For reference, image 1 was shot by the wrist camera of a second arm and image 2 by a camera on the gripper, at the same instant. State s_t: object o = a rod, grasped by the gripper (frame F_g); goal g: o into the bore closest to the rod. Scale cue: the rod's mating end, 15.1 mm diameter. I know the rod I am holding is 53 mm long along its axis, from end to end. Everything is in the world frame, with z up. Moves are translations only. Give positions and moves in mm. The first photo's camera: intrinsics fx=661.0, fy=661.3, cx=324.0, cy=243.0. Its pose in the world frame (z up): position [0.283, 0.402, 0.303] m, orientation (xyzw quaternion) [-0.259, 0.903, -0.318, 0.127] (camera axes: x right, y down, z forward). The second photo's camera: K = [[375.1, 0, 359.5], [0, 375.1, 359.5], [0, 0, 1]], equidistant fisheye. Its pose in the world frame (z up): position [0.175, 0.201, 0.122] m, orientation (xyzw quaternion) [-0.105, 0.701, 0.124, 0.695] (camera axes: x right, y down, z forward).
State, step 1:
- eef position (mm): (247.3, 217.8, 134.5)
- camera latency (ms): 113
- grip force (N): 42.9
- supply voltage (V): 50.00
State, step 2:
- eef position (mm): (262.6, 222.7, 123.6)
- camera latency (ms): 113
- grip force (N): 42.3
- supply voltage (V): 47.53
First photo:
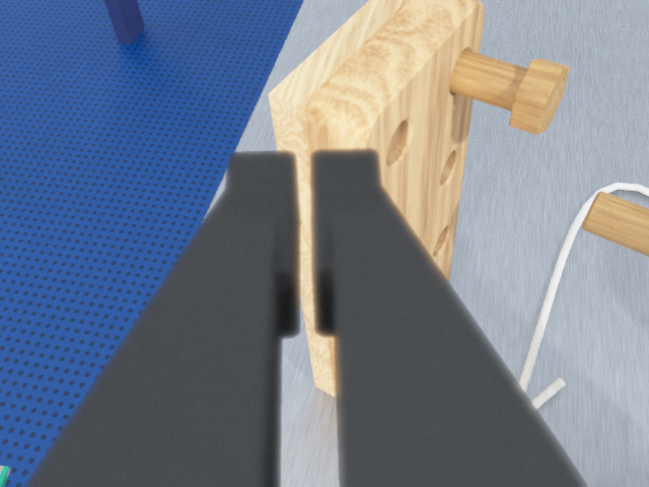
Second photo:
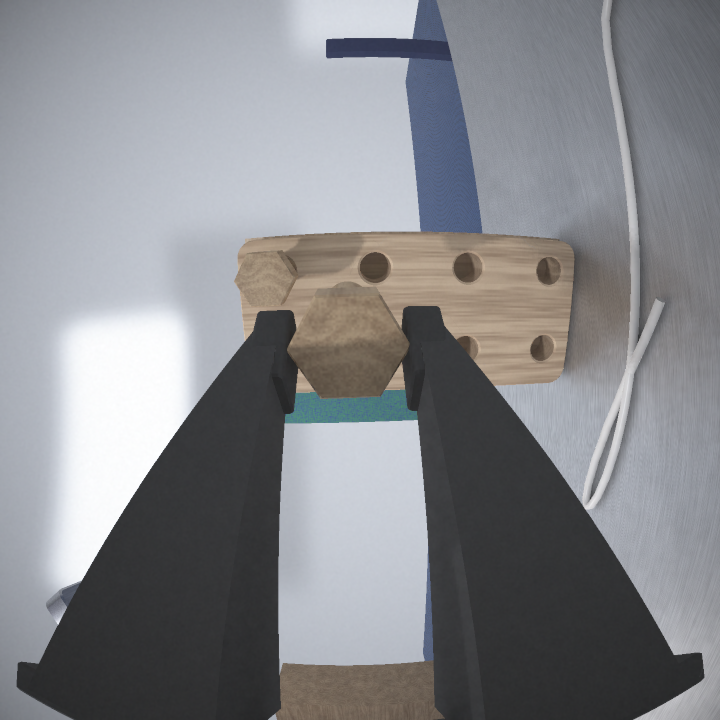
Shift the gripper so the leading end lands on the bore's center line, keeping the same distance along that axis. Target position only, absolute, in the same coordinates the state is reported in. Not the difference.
(262.6, 215.5, 110.8)
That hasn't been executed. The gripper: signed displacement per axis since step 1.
(15.3, 4.9, -10.9)
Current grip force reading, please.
42.3 N
